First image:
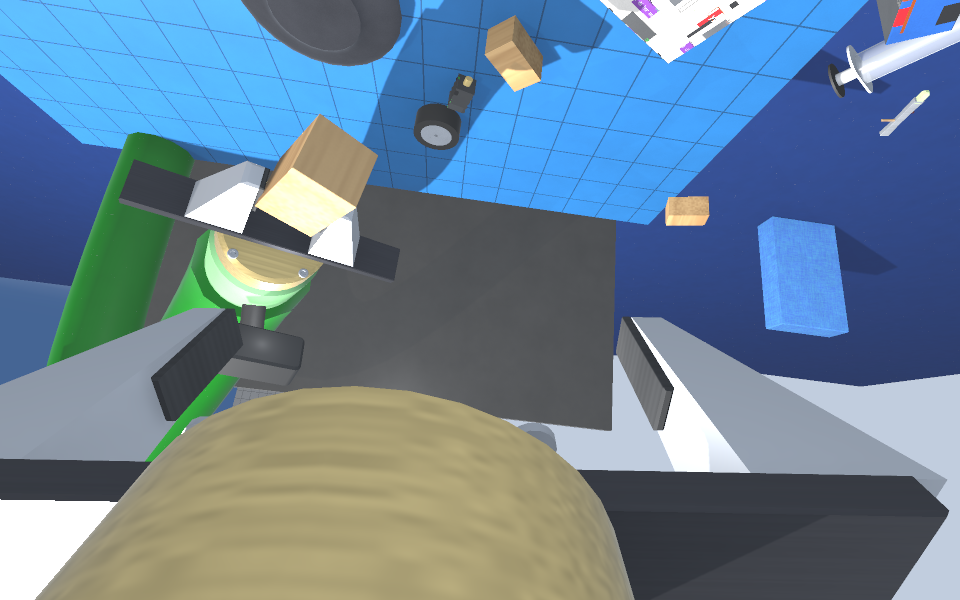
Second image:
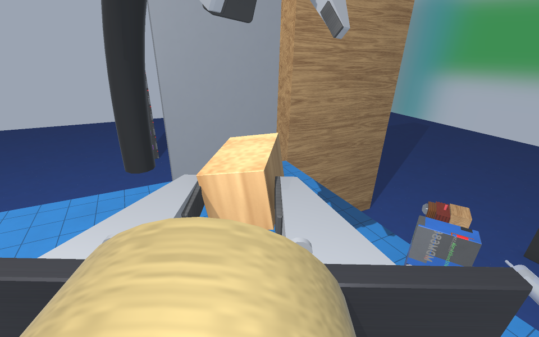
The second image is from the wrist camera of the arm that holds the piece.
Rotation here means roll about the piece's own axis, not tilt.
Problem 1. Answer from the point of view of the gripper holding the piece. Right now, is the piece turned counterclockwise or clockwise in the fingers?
Counterclockwise
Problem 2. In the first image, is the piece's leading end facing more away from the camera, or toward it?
Toward
